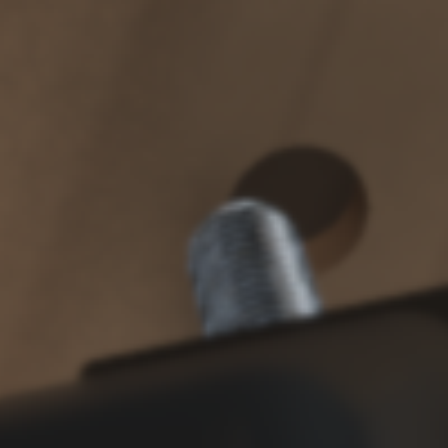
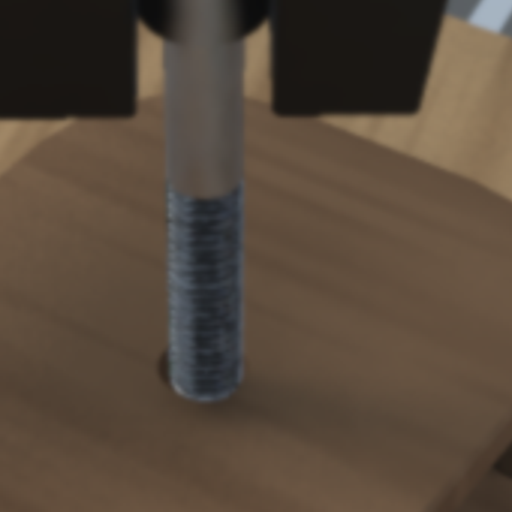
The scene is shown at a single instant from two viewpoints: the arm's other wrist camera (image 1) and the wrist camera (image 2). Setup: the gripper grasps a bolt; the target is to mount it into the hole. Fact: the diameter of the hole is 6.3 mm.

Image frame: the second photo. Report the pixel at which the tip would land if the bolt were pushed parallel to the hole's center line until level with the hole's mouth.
[206, 393]

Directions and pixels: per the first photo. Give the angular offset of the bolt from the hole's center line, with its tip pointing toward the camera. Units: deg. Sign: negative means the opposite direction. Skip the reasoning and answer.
0

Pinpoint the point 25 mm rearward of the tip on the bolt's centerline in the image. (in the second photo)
[204, 73]

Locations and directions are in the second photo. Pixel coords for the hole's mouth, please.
[202, 366]

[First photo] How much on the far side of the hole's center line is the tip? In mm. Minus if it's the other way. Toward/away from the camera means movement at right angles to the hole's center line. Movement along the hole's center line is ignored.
0.1

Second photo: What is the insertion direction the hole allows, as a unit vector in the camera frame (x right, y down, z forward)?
[0.02, 0.69, 0.72]

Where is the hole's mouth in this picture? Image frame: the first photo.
[297, 213]

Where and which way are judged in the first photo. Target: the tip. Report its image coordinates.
[243, 251]

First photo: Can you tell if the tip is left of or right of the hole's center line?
left

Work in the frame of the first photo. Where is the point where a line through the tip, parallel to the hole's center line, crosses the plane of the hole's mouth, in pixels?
[238, 236]

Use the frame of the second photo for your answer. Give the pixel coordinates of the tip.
[206, 378]

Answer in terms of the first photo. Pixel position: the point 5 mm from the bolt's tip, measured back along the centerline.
[259, 308]
